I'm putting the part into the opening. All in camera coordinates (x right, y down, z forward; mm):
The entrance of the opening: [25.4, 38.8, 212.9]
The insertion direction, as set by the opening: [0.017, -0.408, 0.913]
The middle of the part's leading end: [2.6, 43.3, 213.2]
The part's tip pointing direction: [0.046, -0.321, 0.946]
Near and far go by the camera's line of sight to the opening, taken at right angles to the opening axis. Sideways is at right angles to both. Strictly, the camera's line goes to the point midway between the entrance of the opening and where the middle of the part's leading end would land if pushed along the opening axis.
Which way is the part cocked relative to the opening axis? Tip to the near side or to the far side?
far side

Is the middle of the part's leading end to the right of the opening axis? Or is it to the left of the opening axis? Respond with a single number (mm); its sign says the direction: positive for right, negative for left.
-23

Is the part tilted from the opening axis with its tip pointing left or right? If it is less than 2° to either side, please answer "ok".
ok
